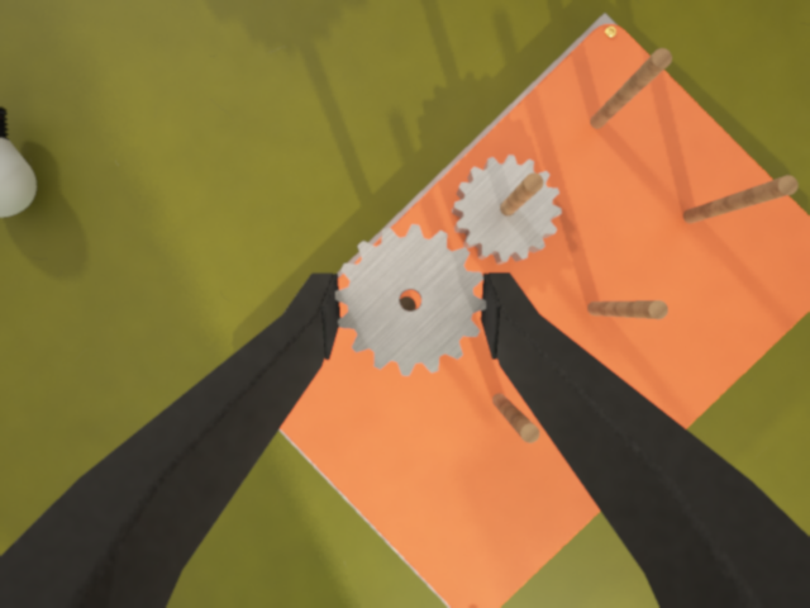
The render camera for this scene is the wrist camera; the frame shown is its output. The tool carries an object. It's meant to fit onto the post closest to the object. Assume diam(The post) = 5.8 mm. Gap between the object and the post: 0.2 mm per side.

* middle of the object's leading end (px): [410, 300]
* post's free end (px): [406, 305]
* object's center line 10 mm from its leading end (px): [410, 300]
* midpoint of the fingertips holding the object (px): [410, 296]
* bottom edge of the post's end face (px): [406, 315]
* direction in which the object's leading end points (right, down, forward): [0.02, 0.00, 1.00]

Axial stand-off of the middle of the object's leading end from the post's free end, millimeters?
Unclear from nearly end-on: probably 2 to 18 mm. A look from the side would help.
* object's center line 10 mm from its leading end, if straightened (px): [410, 300]
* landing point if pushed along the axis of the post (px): [410, 300]
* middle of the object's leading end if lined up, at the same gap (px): [406, 305]

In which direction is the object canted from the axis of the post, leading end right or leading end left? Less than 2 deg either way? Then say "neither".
neither

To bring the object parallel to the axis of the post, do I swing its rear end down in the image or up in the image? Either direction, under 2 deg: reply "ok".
ok

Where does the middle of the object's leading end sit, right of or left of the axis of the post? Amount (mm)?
1 mm right

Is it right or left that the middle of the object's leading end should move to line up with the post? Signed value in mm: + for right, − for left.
-1

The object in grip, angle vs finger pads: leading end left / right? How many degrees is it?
0 deg

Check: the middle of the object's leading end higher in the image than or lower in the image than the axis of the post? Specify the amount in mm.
2 mm higher

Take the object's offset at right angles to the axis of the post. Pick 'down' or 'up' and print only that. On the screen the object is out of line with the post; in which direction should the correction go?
down
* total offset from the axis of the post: 2 mm
